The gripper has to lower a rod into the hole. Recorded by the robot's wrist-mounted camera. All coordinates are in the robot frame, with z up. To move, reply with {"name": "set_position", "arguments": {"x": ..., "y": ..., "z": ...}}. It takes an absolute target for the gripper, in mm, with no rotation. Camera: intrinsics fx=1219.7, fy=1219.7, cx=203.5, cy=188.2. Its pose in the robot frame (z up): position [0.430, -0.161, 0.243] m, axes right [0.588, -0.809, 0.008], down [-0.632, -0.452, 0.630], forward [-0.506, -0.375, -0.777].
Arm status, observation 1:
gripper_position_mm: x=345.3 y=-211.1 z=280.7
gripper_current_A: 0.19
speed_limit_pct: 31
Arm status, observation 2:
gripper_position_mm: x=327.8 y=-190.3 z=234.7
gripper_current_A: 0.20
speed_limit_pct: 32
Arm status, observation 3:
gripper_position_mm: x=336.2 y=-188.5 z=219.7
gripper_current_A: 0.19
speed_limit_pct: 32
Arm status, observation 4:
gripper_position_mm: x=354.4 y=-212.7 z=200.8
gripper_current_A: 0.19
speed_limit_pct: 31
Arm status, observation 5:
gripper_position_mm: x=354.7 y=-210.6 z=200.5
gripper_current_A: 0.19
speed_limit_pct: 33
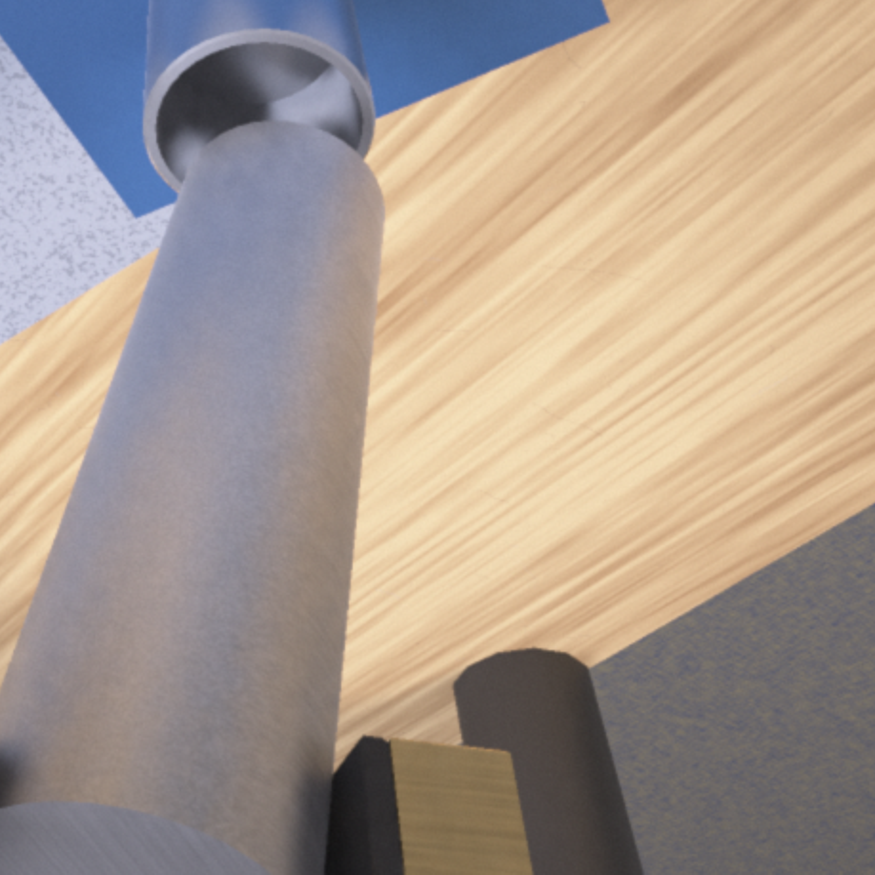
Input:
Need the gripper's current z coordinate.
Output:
200.5 mm

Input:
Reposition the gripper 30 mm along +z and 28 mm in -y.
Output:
{"name": "set_position", "arguments": {"x": 354.7, "y": -238.6, "z": 230.5}}

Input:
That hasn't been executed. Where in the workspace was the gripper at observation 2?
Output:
x=327.8 y=-190.3 z=234.7
